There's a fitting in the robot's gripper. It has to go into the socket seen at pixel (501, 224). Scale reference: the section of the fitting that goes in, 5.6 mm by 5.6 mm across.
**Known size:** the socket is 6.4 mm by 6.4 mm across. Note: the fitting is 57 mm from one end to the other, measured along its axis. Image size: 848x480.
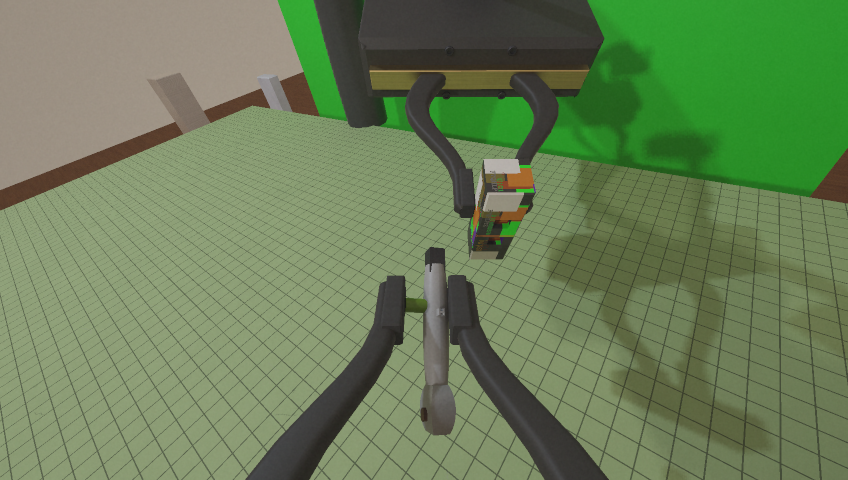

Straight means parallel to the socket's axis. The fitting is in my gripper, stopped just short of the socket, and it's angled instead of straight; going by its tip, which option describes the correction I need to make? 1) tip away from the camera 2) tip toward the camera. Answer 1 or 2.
1
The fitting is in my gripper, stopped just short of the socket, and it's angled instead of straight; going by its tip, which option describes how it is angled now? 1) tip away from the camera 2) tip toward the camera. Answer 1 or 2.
2
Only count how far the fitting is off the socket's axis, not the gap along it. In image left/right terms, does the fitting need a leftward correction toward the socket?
No
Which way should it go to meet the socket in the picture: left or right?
Right
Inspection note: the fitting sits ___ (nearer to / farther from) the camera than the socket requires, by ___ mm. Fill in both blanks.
Nearer to, 10.9 mm
